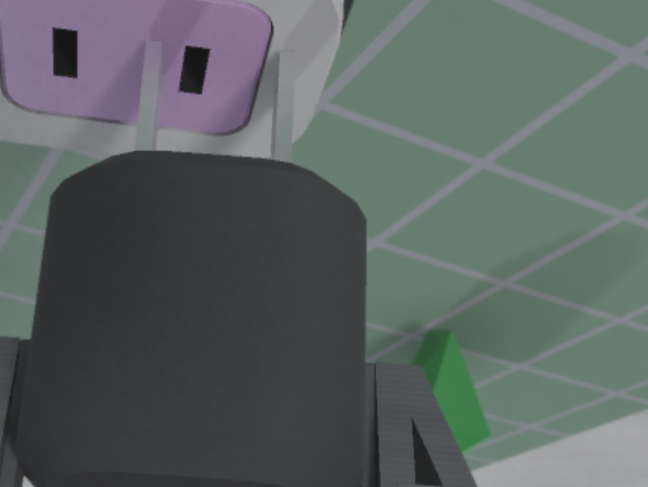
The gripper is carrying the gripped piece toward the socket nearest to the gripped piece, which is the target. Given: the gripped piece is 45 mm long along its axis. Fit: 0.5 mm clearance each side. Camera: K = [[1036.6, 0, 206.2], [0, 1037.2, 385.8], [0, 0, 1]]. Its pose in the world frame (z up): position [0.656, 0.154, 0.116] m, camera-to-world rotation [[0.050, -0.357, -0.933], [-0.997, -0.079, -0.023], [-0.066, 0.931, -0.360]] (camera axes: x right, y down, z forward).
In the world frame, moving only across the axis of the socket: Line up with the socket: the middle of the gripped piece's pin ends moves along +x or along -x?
-x
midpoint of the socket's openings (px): (129, 62)
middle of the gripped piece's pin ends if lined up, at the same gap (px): (129, 63)
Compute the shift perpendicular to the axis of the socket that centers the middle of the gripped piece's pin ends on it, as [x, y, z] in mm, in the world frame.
[-1.1, 8.8, 0.0]
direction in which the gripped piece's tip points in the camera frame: [0.07, -0.93, 0.36]
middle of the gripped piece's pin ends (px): (219, 64)
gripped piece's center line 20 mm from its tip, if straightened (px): (206, 245)
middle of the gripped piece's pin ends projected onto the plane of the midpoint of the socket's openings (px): (219, 63)
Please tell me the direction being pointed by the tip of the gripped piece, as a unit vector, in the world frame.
[0.00, 0.00, -1.00]
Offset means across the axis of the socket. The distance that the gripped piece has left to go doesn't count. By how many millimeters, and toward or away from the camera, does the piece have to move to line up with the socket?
1.4 mm away from the camera.
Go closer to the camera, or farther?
Farther.
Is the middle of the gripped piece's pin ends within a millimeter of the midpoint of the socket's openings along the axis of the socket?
yes
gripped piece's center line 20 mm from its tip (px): (206, 245)
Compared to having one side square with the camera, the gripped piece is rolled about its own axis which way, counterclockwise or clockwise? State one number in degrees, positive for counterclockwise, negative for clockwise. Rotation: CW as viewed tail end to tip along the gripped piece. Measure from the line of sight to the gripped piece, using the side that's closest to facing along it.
0
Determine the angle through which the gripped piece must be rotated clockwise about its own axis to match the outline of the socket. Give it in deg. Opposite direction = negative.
5
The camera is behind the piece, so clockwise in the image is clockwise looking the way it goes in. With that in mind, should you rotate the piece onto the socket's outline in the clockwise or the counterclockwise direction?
Rotate it in the clockwise direction.
